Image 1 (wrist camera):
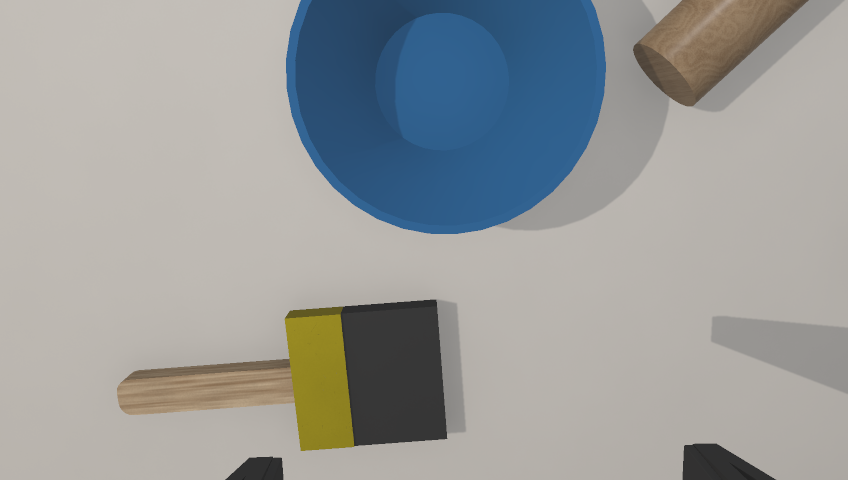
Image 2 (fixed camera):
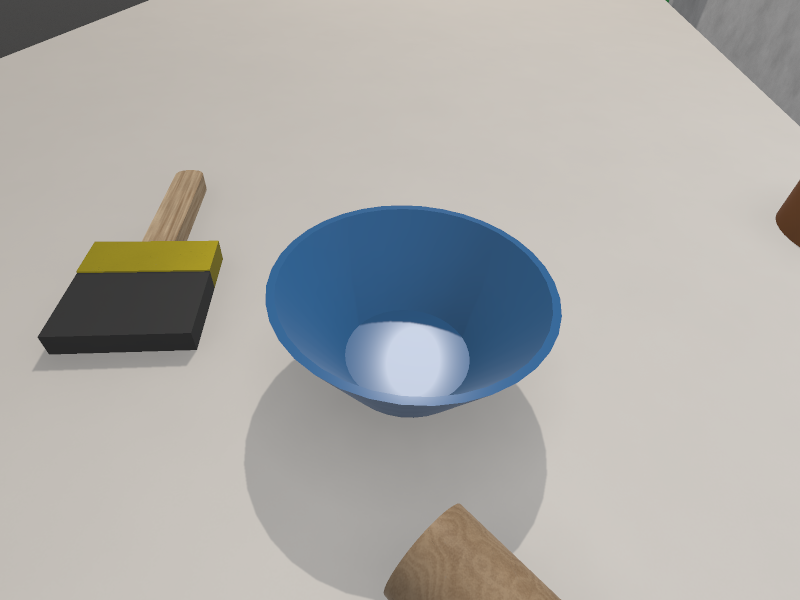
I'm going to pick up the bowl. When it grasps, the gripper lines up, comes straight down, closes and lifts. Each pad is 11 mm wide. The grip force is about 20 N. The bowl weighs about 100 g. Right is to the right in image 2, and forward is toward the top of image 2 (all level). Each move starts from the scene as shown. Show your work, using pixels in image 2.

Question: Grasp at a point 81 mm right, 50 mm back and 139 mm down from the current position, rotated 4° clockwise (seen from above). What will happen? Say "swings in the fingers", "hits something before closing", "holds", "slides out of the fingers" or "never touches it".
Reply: Open fingertips: (414, 485) and (416, 301)
Their height above the table: 52 mm
Way in: clear.
Between the pads: nothing. They close 4 mm short of it.
Answer: never touches it

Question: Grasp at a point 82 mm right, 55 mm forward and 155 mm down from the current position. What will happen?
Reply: Open fingertips: (407, 196) and (416, 282)
Their height above the table: 36 mm
Way in: clear.
The fingers overlap it by 12 mm from their tips.
Width at the pads: 11 mm
Once gripped, the pads press on it about 15° from head-on.
Weight: about 100 g
Center of mass: (410, 328), 56 mm horizontally from the middle of where it's gripped
That's more twist than the pads can resist.
Answer: It swings in the fingers, since they grip too far from its center of mass.
